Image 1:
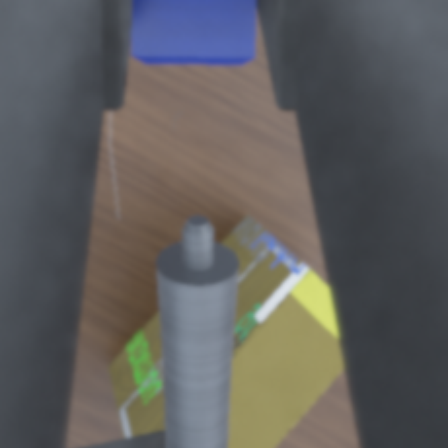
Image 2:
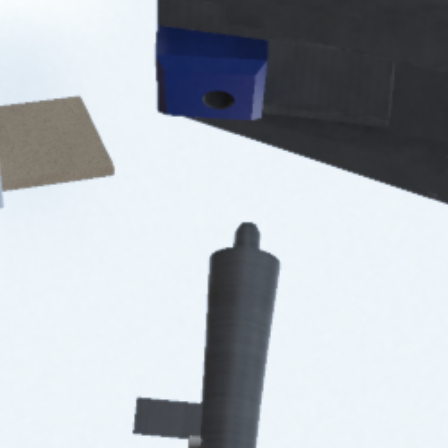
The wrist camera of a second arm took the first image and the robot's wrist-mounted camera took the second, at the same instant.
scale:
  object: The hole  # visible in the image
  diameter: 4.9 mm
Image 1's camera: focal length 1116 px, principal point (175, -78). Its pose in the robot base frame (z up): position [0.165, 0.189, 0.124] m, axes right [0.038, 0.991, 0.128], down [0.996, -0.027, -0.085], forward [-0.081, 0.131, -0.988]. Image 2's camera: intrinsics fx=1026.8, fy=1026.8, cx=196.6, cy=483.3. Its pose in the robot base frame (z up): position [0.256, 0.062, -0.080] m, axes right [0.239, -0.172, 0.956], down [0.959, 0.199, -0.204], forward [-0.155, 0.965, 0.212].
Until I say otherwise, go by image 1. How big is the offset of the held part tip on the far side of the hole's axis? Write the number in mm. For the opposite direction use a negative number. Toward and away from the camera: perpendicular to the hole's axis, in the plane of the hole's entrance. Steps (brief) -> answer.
Image 1: tip at (197, 220), hole at (201, 50)
Image 2: tip at (248, 225), hole at (218, 100)
Let g be the gap along the axis, d the offset away from image 1's camera, and s the offset to the right in image 1
s ≈ -0.3 mm
In image 1 it looks 23.0 mm out along the axis: 0.94 g - 0.33 d = 23.0
In image 2 it looks 6.0 mm across the axis (right is positive): -1.0 d = 6.0
Solving: g = 22.4 mm, d = -6.0 mm
=> -6.0
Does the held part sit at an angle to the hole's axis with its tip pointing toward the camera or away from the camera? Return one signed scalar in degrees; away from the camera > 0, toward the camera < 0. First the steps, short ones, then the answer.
Tip at (197, 220)
30 mm back along its center line: (197, 409)
If it were straight, that would be at (196, 414)
The difference has a component of 5.4 px away from the camera
At about 4.56 px/mm, that's 5.4 / 4.56 = 1.2 mm
Its back end leans asin(1.2 / 30) = 2° that way, so its tip points toward the camera
=> -2
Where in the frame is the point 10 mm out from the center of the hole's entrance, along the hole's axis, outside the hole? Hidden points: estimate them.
(200, 118)
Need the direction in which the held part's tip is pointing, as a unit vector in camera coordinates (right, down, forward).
[0.00, -0.97, -0.26]
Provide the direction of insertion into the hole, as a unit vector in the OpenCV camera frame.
[0.00, -0.98, -0.22]
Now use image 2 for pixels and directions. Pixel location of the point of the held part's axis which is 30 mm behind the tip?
(231, 404)
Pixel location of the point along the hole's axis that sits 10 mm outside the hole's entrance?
(215, 155)
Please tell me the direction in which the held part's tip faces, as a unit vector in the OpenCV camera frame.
[0.10, -0.97, 0.21]
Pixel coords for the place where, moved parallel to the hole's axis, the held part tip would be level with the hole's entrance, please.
(255, 101)
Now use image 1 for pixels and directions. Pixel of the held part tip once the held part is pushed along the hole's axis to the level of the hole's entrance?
(199, 65)
